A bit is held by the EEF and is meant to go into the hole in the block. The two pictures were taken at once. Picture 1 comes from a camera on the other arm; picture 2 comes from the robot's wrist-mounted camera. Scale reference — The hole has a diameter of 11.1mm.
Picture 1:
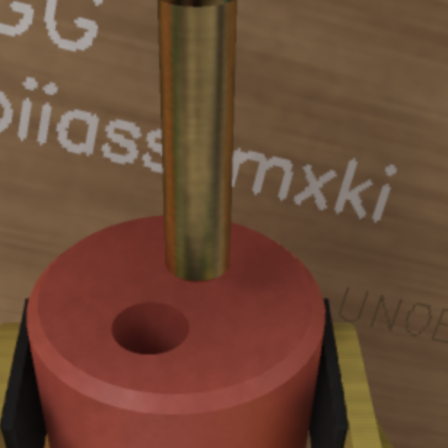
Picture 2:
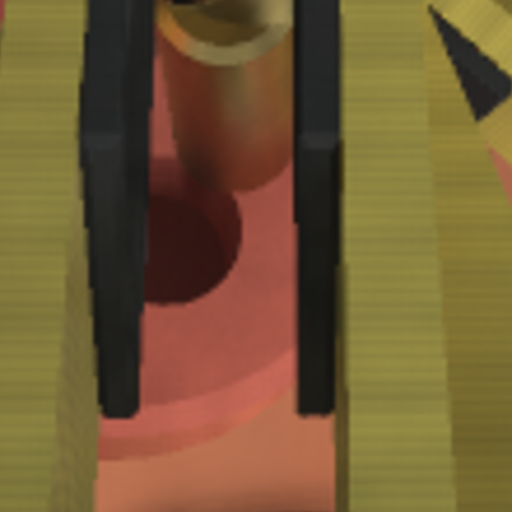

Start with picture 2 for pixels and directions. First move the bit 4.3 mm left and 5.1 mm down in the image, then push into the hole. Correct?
Not yet. Tilt the bit's tail end 5° right and 4° down in the image, pivoting on its leading end. Then make that move, and slide it straight in.
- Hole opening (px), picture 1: (150, 327)
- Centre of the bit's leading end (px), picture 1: (197, 268)
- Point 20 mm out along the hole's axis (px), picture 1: (144, 209)
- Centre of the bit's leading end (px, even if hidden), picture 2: (235, 136)
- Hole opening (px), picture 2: (166, 229)
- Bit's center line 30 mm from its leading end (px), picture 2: (226, 15)
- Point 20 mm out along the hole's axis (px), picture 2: (179, 186)
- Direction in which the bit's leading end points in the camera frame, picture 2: [-0.03, 0.33, 0.94]
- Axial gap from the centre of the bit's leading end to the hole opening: 10.6 mm
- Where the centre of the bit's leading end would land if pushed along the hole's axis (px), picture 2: (225, 161)
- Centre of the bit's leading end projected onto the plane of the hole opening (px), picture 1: (197, 327)
